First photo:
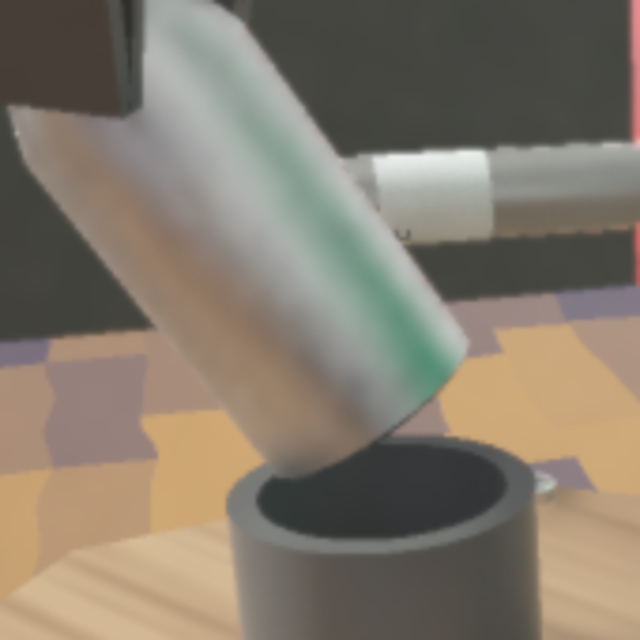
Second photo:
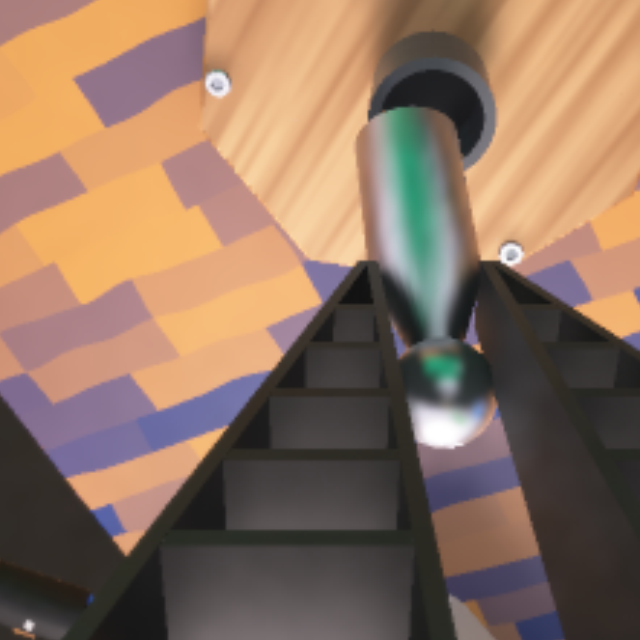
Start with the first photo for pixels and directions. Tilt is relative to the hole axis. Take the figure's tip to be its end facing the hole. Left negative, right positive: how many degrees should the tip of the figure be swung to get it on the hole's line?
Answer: -31°
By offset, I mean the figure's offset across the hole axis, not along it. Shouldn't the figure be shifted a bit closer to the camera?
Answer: Yes
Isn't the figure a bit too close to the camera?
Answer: No
